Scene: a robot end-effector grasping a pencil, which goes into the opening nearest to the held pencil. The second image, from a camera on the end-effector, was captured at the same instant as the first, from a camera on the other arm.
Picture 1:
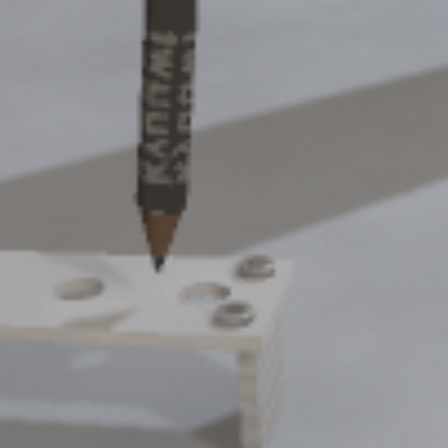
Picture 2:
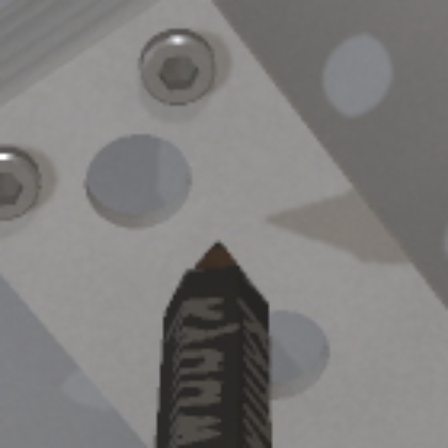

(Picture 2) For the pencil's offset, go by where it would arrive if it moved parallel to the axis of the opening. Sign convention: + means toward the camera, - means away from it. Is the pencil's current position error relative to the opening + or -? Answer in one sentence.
The error is -.
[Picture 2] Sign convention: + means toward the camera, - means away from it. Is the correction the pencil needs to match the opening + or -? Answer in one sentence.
The correction is +.
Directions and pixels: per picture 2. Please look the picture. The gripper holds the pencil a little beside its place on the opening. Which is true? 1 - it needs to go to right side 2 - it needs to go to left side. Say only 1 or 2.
2
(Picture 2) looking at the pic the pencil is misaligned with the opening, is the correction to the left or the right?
to the left
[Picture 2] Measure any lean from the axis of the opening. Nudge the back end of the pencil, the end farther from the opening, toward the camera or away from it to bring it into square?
Away from it
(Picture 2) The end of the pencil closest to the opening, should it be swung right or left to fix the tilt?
It should be swung left.
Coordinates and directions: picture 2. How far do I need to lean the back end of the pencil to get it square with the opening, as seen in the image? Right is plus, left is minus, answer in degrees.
5.7°
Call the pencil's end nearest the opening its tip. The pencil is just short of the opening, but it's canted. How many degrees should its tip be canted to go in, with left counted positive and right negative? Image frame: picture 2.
+5.7°
